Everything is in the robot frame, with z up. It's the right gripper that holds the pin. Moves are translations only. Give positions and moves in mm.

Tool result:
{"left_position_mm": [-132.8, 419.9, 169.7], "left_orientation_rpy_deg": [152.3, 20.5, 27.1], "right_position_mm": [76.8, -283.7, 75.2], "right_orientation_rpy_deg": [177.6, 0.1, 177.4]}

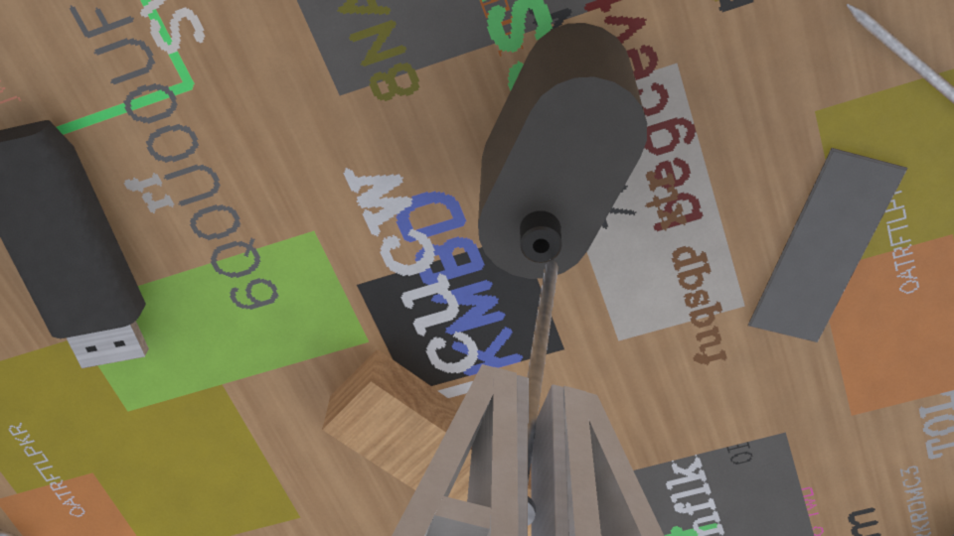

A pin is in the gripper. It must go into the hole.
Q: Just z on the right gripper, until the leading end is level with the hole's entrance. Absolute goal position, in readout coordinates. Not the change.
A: [76.8, -283.7, 75.0]

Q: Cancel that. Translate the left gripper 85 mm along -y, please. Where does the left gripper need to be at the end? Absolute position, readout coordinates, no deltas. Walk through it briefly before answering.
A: Now at [-132.8, 419.9, 169.7]
Move by [0.0, -85.0, 0.0]
x: -132.8 + 0.0 = -132.8
y: 419.9 - 85.0 = 334.9
z: 169.7 + 0.0 = 169.7
=> [-132.8, 334.9, 169.7]
